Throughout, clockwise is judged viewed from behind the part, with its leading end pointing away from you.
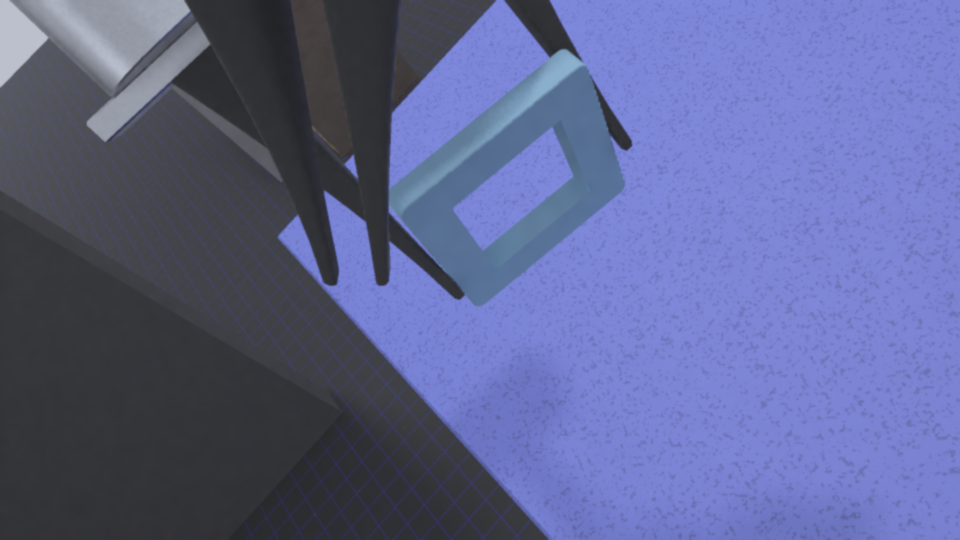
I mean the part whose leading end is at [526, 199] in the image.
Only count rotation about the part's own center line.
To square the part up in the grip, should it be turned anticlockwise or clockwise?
Clockwise
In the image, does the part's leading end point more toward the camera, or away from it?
Toward
